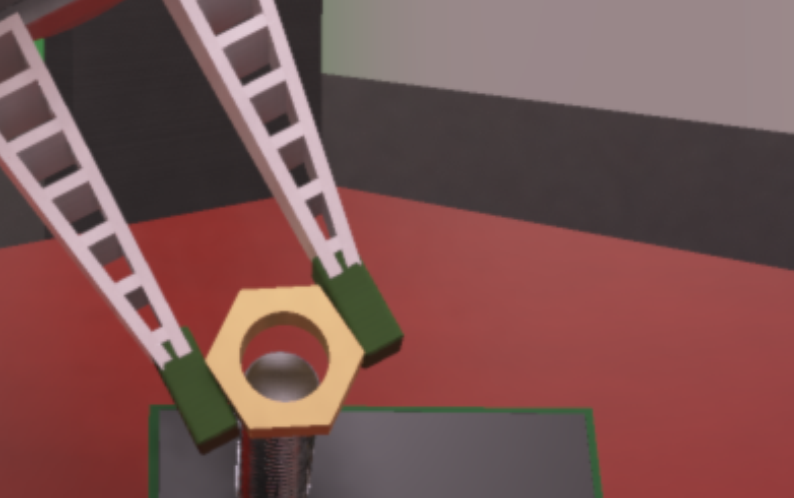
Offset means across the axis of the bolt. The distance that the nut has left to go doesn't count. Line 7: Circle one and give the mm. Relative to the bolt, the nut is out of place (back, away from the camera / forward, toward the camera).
Back, away from the camera, 1 mm
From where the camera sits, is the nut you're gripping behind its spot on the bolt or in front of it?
Behind
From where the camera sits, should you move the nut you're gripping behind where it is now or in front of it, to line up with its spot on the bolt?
In front
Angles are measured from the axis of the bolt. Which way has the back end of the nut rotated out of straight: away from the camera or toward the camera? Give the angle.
Toward the camera, 13°
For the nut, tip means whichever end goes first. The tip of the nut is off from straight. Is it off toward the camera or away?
away
